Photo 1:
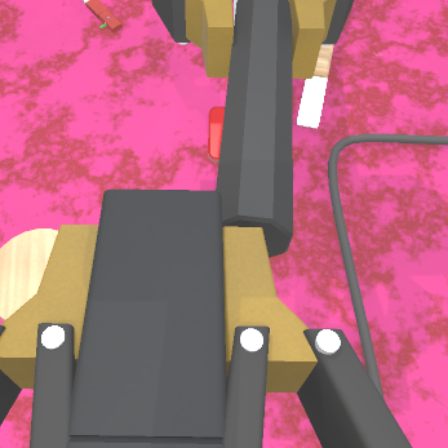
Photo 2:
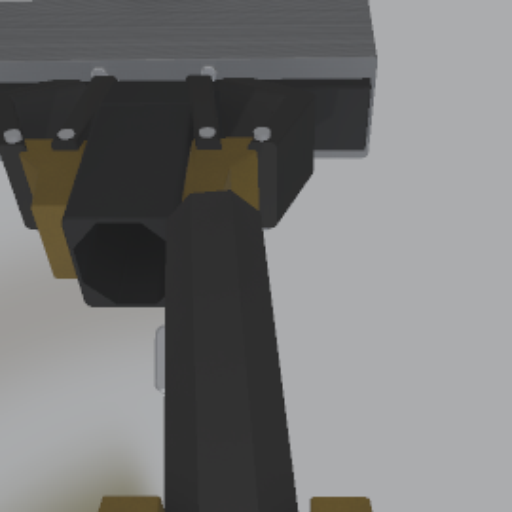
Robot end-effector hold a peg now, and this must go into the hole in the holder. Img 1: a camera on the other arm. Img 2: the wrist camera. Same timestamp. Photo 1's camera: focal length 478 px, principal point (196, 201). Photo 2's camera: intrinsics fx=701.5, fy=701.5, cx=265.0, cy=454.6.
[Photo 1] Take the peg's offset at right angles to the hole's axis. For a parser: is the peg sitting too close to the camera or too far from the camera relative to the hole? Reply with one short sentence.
It is too far from the camera.
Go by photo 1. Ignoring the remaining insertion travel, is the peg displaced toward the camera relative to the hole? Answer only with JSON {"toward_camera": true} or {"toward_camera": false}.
{"toward_camera": false}
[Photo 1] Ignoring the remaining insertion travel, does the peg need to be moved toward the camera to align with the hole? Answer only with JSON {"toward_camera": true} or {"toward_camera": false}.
{"toward_camera": true}
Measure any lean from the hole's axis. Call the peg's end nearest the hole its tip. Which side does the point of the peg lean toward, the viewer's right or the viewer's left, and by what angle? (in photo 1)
The viewer's left, 6°
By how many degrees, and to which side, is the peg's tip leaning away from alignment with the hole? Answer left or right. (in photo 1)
6 degrees, left
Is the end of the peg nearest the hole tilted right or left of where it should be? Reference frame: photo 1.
left
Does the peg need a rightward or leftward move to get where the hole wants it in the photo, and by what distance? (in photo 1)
Leftward, 23 mm
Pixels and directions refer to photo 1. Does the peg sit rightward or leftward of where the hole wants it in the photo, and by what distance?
Rightward, 23 mm
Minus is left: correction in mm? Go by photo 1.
-23 mm
